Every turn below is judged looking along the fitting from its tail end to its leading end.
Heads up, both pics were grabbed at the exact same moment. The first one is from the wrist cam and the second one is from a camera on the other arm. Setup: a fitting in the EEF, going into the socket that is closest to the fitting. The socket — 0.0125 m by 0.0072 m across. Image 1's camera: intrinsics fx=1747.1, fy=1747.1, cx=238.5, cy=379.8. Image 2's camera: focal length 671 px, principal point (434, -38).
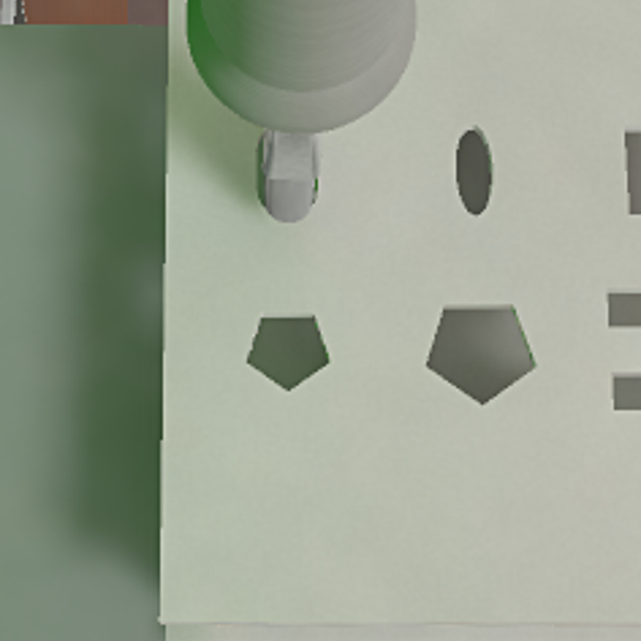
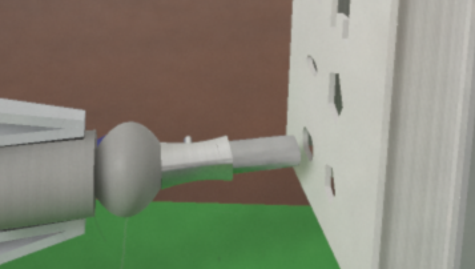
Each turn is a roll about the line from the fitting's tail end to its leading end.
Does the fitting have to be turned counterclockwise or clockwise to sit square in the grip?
Counterclockwise
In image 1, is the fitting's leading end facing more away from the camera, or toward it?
Away
